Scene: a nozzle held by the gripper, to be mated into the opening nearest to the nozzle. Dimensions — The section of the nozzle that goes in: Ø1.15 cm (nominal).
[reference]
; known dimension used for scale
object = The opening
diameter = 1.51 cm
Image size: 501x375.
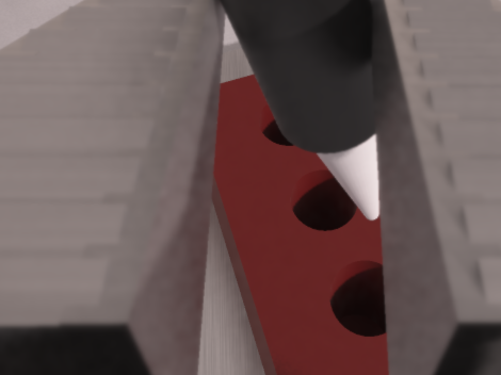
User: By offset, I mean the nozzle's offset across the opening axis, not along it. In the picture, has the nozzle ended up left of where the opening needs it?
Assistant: Yes
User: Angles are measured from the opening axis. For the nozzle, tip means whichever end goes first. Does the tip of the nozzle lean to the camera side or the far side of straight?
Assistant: It leans to the far side, by 3.6°.
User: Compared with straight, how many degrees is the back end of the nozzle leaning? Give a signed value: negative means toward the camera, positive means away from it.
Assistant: -3.6°
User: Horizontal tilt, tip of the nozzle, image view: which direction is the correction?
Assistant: Left
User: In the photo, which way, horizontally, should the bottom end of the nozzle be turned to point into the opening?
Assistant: Left
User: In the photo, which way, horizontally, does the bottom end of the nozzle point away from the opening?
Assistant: Right
